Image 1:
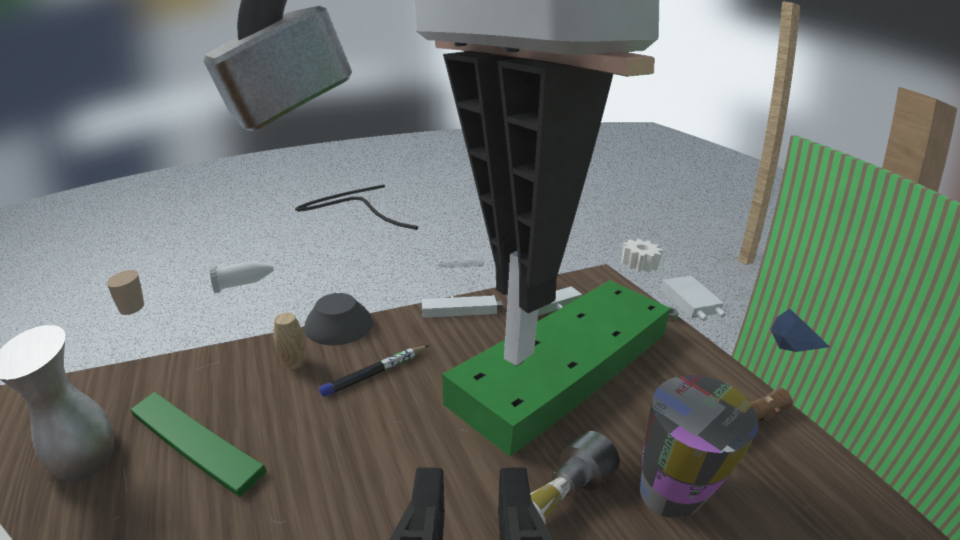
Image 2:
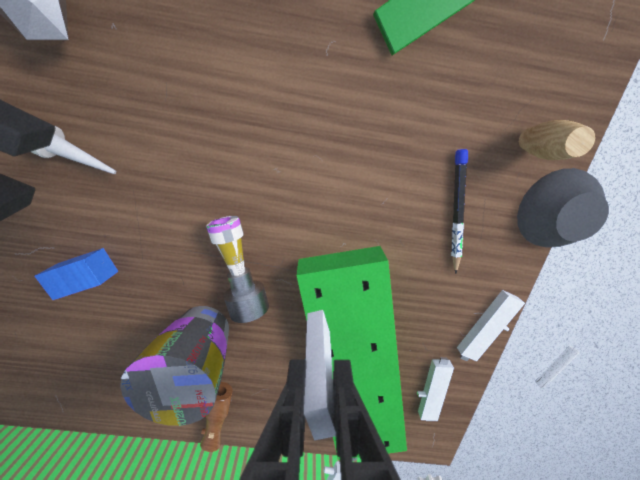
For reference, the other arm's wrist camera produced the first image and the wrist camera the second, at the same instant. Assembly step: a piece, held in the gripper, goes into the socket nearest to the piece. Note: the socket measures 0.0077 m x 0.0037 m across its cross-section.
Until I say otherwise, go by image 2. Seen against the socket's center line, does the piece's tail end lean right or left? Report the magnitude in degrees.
0.0°
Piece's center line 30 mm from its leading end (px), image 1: [522, 316]
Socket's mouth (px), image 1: [517, 402]
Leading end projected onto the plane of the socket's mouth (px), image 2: [318, 290]
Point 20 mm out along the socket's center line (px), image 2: [318, 310]
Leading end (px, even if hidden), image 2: [318, 317]
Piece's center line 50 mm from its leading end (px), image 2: [319, 389]
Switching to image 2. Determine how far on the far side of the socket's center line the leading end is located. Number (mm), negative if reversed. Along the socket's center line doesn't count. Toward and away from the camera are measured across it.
-2.1
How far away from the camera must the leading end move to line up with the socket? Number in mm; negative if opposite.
+2.1
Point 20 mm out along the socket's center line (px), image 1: [519, 375]
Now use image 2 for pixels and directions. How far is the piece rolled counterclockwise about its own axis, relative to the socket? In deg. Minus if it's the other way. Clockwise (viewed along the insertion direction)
+4.9
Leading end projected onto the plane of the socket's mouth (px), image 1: [514, 404]
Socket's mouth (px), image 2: [318, 293]
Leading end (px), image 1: [518, 363]
